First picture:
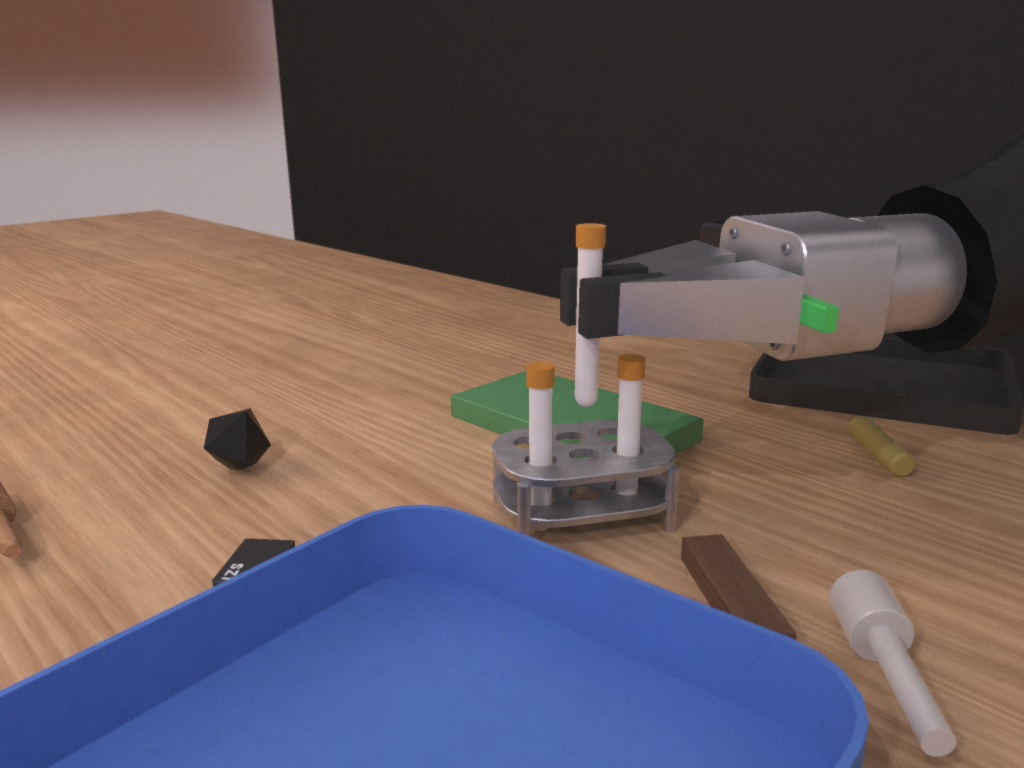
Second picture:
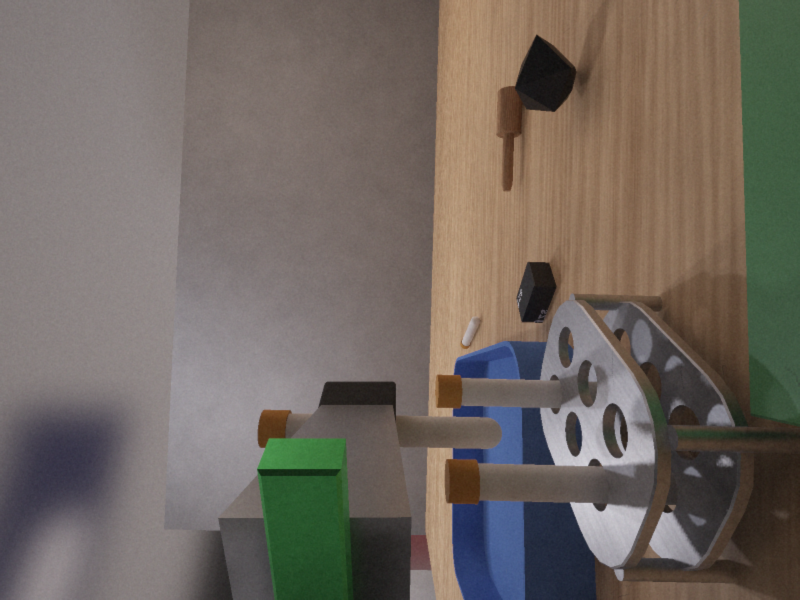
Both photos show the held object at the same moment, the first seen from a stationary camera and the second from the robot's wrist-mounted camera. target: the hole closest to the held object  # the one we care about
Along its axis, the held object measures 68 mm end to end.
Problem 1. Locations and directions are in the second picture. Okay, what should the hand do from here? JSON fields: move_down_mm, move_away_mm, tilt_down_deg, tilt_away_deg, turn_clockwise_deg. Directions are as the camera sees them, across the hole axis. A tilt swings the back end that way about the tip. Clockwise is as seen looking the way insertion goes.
{"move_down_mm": -0.3, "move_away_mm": -0.6, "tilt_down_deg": 0, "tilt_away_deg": 0, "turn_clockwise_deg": 0}
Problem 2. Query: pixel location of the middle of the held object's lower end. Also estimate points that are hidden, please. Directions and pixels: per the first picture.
(585, 406)
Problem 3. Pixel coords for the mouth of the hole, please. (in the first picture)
(584, 454)
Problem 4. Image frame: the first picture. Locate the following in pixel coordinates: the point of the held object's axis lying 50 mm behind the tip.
(589, 276)
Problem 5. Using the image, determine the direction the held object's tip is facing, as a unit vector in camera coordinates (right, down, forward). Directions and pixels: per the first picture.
[0.00, 0.95, 0.32]
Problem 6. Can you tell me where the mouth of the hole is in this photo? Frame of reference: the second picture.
(573, 433)
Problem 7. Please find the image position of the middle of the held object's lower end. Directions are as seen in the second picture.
(501, 433)
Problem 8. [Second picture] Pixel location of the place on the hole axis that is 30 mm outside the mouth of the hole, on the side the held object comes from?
(469, 431)
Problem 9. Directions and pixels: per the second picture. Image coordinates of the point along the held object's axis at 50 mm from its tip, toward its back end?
(327, 429)
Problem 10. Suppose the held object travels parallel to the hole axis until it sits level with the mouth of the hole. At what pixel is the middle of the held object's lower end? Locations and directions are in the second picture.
(572, 435)
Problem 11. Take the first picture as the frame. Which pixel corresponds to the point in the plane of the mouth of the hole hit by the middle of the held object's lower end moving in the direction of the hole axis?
(584, 455)
